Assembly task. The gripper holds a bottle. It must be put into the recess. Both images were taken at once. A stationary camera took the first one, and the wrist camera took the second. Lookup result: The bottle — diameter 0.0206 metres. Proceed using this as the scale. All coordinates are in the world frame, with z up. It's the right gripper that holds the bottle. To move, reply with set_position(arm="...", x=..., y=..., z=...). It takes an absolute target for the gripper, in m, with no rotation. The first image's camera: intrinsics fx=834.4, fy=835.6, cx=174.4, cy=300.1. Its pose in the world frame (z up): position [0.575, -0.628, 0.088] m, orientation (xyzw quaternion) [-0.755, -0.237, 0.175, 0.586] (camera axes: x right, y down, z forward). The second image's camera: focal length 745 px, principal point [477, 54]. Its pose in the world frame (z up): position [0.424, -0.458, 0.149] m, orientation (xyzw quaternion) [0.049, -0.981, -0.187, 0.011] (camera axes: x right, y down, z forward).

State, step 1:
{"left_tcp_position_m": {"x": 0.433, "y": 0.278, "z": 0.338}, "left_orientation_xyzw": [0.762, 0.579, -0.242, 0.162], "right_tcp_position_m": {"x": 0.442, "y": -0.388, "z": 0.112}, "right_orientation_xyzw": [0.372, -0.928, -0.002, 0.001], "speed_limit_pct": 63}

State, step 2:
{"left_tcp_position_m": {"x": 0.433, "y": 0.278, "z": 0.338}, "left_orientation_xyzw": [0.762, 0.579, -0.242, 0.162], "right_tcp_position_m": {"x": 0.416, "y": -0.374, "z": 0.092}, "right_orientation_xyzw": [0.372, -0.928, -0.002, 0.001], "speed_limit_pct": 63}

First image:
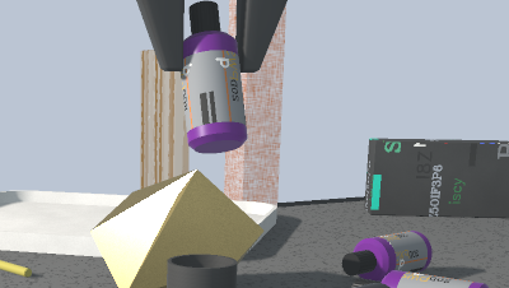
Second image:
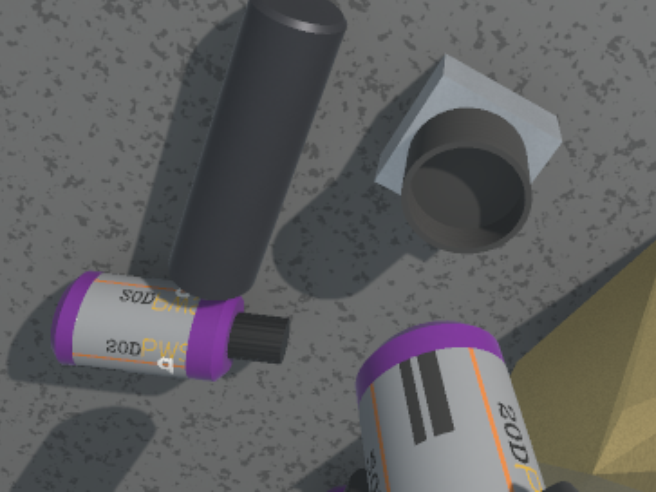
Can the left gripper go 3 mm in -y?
set_position(arm="left", x=0.433, y=0.275, z=0.338)

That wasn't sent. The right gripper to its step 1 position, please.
set_position(arm="right", x=0.442, y=-0.388, z=0.112)
